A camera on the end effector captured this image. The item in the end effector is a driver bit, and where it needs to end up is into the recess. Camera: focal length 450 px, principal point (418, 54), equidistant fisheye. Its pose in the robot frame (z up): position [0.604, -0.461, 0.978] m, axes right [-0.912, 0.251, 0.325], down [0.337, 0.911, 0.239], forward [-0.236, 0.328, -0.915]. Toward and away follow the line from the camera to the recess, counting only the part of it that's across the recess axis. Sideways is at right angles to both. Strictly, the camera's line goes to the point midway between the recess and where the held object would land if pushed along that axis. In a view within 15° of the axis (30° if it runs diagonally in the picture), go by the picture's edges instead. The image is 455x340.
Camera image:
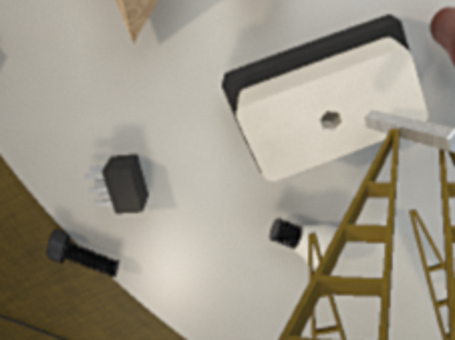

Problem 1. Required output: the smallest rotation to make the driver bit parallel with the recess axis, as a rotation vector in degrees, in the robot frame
[-5, 21, 0]
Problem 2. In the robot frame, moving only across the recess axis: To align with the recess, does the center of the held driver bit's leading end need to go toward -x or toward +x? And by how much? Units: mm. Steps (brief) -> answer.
Move to the right ≈ -15.0 mm, along [-0.99, -0.11, 0.00]
Move further from the camera ≈ -2.9 mm, along [-0.11, 0.99, 0.00]
x: -15.0 × -0.99 + -2.9 × -0.11 = 15.2 mm
Answer: +x, 15.2 mm
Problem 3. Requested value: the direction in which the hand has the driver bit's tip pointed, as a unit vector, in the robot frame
[0.36, 0.09, -0.93]
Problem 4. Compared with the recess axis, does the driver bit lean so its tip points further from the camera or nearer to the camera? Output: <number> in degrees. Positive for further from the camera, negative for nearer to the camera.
3
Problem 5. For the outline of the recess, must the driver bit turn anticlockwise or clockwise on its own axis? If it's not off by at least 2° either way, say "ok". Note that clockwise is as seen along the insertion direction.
anticlockwise
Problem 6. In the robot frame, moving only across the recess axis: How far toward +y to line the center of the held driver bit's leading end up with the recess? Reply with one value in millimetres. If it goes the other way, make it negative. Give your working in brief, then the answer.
Move to the right ≈ -15.0 mm, along [-0.99, -0.11, 0.00]
Move further from the camera ≈ -2.9 mm, along [-0.11, 0.99, 0.00]
y: -15.0 × -0.11 + -2.9 × 0.99 = -1.2 mm
Answer: -1.2
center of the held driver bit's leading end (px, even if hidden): (372, 119)
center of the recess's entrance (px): (331, 121)
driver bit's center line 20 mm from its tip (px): (402, 127)
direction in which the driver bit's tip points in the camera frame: [-0.61, -0.02, 0.79]
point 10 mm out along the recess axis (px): (335, 130)
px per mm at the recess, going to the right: 2.4
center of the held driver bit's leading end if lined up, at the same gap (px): (335, 130)
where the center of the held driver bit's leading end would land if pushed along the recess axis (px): (366, 110)
